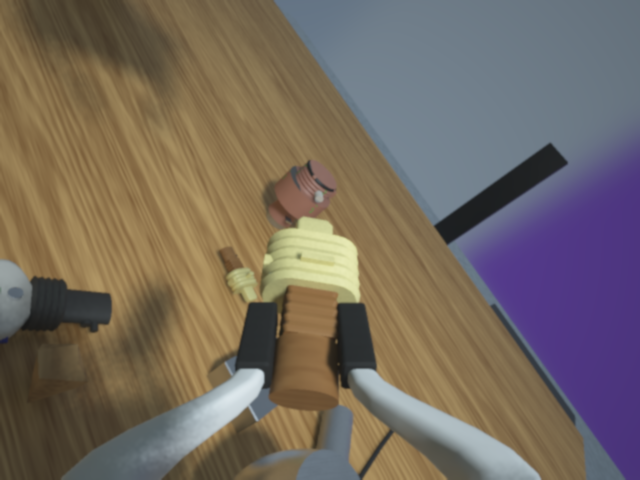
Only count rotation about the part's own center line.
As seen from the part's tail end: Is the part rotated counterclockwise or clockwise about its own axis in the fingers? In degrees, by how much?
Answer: clockwise, 10.4°
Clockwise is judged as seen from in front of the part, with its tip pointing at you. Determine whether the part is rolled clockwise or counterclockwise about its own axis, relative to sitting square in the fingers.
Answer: counterclockwise
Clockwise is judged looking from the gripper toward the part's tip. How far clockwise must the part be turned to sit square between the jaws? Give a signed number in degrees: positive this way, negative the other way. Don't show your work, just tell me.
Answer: -10.4
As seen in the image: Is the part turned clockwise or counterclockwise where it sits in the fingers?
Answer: clockwise
